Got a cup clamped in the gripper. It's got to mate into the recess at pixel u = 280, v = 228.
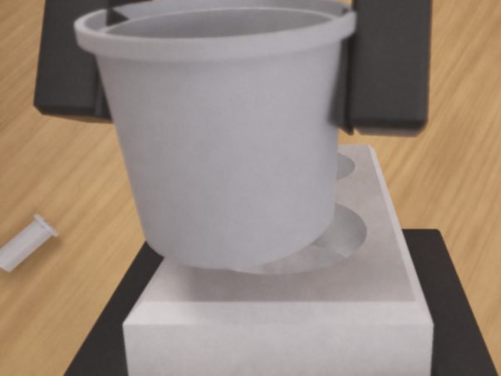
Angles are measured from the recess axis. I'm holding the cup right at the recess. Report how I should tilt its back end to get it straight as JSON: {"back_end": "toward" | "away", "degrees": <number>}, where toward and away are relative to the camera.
{"back_end": "away", "degrees": 8}
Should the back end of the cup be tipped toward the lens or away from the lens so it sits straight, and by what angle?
Away from the lens, 8°
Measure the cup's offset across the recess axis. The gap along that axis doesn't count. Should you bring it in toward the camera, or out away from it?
Out away from it
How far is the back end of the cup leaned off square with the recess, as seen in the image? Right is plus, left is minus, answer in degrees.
-2°
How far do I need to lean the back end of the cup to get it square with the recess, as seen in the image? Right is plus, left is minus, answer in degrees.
2°
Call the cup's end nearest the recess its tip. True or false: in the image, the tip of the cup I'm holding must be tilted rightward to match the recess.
False
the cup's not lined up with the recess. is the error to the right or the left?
to the left
